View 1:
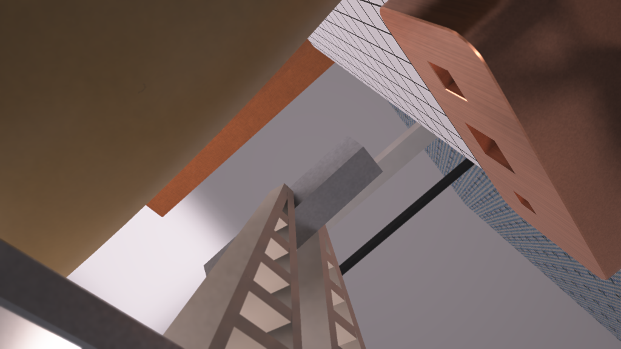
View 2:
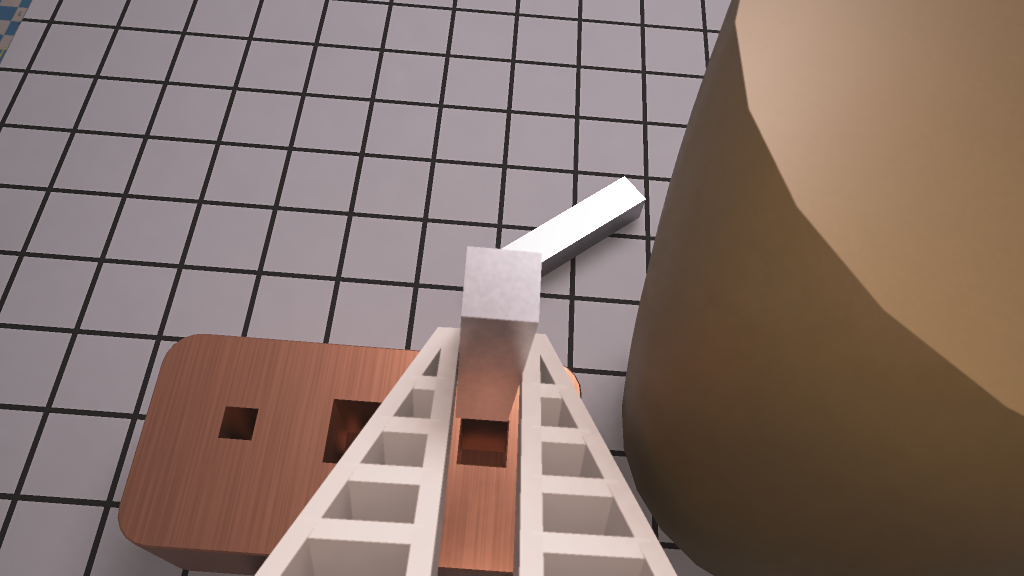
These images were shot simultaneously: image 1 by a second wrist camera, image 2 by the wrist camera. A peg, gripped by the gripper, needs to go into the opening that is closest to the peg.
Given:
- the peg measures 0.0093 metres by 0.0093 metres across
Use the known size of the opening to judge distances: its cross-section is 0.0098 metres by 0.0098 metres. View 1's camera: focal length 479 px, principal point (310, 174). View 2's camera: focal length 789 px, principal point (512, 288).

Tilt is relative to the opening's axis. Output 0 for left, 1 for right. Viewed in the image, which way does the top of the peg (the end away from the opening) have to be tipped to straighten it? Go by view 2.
0
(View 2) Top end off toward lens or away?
toward
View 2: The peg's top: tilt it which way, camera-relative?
Away from the camera.
